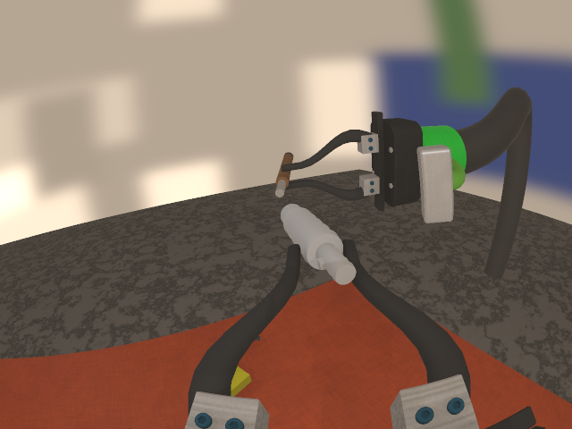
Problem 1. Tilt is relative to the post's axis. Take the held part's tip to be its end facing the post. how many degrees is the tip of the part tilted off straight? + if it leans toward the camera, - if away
-14°
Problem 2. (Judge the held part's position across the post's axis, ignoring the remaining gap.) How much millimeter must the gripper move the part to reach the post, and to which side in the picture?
11.2 mm to the left
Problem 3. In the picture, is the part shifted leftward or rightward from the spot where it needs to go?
It's shifted rightward.
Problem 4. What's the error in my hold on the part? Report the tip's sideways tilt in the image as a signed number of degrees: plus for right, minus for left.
-15°
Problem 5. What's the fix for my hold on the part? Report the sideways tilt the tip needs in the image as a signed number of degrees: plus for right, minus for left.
15°
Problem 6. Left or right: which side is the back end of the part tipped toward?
Right
